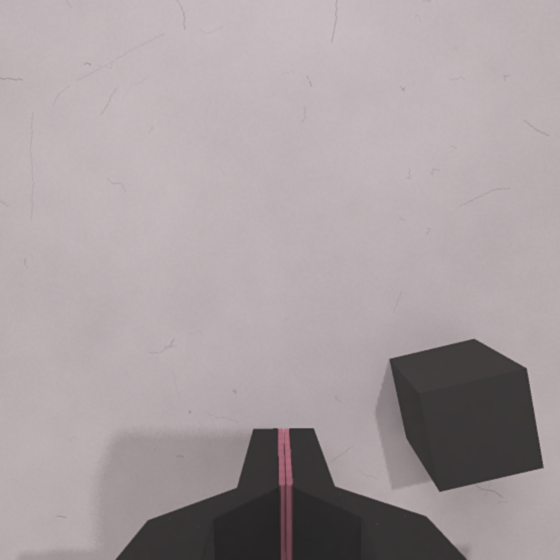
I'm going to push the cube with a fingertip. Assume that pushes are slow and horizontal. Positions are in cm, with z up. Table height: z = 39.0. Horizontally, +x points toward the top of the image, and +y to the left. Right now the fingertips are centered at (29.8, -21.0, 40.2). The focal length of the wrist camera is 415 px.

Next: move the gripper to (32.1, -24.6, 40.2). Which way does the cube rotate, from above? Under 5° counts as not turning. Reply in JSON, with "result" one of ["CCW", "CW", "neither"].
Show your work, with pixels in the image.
The push goes from (283, 470) to (424, 382).
In the image, it goes mostly right.
The center of mass is at (458, 407).
The push's line passes above the center of mass.
Pushing right, above the center of mass, turns it clockwise.
Answer: {"result": "CW"}
